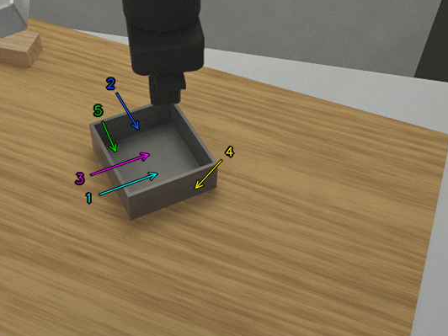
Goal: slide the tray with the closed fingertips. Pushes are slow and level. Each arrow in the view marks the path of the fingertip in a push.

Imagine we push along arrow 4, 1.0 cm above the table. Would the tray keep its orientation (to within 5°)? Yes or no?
No
